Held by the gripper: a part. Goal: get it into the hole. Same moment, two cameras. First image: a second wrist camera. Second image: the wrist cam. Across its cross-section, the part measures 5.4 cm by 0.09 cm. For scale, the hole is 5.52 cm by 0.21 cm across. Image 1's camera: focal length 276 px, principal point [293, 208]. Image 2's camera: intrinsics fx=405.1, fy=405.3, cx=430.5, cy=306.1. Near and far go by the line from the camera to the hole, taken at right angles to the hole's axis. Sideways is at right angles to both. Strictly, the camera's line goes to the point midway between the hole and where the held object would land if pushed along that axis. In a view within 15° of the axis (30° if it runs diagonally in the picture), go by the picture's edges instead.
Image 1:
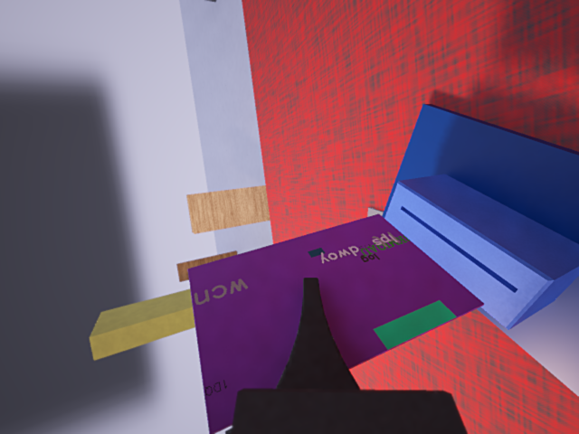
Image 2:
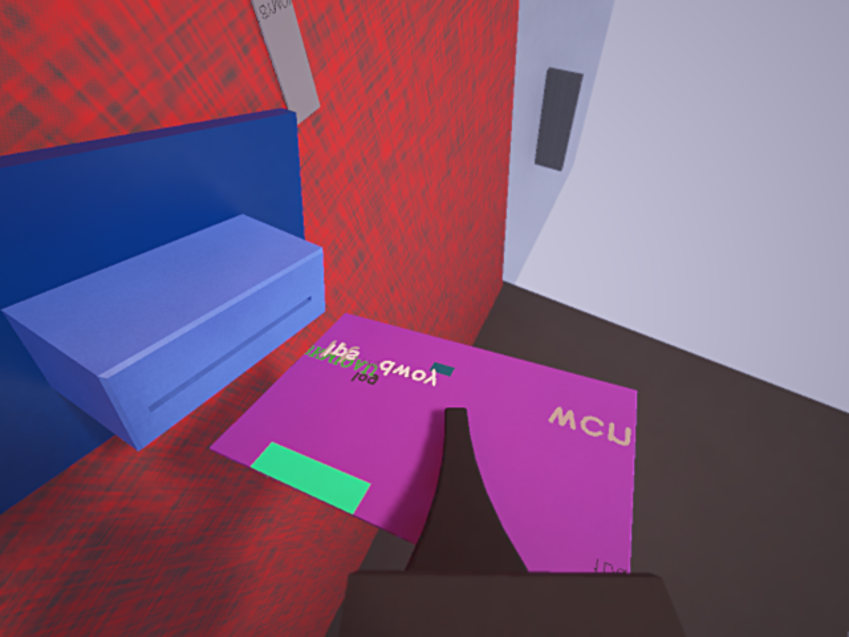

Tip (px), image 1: [421, 250]
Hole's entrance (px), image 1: [448, 242]
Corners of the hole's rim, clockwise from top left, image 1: [402, 205], [517, 288], [514, 292], [400, 209]
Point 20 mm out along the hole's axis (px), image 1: [416, 252]
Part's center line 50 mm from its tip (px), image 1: [305, 292]
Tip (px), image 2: [289, 369]
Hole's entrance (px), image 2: [244, 344]
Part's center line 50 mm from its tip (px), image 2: [463, 428]
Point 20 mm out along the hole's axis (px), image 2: [298, 374]
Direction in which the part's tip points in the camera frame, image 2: [-0.91, -0.22, 0.34]
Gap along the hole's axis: 17 mm
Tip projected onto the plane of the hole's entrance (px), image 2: [244, 344]
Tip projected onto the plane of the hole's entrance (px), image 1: [448, 242]
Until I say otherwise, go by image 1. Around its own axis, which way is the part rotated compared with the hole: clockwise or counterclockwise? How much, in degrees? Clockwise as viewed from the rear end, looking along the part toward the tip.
Counterclockwise, 2°
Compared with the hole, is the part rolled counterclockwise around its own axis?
Yes
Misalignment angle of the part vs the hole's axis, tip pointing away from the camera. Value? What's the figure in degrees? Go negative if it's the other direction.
-9
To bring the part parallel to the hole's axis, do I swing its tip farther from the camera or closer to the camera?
Farther
